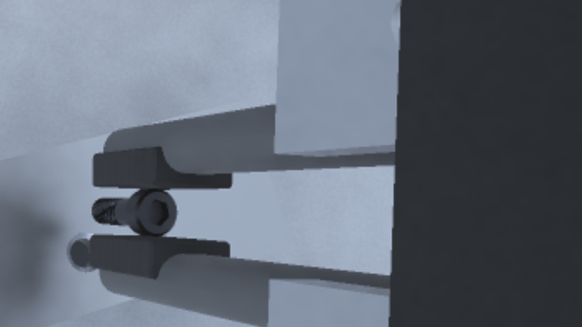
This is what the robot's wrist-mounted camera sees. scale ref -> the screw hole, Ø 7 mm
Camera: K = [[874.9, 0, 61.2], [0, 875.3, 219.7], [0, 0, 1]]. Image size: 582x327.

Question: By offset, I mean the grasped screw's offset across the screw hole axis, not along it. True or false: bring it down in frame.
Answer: True
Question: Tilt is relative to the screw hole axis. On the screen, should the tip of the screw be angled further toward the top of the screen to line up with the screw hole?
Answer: No
